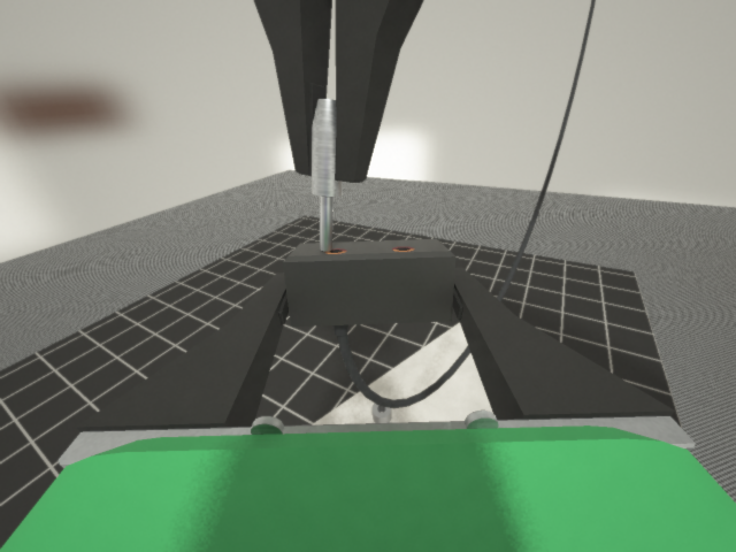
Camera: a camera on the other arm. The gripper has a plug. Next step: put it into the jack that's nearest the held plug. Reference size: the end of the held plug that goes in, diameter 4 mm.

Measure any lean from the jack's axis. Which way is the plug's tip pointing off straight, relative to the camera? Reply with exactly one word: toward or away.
away
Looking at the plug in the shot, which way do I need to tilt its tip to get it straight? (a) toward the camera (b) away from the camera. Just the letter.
a
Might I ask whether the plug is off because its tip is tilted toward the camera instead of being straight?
No
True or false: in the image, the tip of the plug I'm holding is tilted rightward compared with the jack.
False
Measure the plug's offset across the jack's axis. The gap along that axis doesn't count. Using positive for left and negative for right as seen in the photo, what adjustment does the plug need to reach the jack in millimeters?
-3 mm
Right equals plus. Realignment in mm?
3 mm
